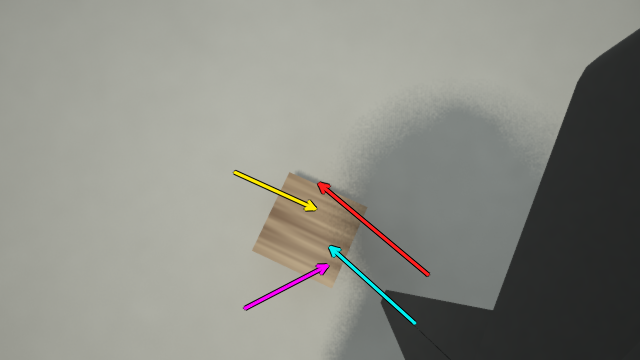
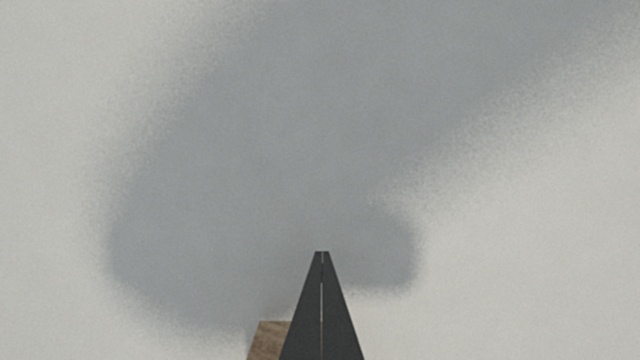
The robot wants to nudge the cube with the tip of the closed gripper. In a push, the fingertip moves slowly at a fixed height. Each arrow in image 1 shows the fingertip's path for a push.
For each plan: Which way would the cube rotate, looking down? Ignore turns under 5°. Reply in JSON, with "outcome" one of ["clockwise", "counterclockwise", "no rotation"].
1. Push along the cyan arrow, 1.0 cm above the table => {"outcome": "no rotation"}
